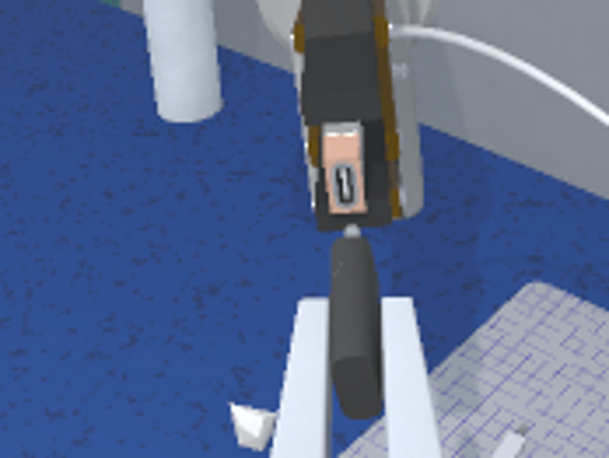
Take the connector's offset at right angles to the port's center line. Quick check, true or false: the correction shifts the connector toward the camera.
True

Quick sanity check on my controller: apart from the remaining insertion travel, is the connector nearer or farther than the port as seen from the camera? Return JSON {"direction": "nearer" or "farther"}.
{"direction": "farther"}

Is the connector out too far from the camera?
Yes

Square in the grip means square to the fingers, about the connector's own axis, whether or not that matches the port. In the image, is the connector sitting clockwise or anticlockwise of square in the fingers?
anticlockwise

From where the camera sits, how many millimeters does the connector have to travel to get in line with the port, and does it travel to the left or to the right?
1.7 mm, to the left

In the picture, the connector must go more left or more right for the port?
More left
